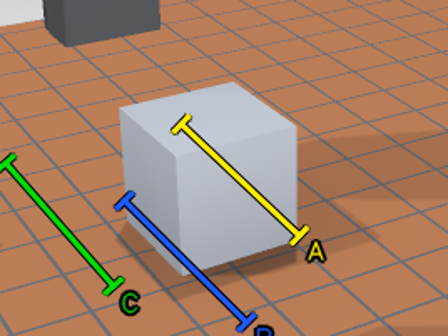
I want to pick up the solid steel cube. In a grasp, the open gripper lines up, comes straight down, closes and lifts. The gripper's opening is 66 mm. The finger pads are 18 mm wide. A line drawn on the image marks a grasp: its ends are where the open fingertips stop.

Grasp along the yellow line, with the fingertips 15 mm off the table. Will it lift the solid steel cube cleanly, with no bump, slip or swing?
Yes
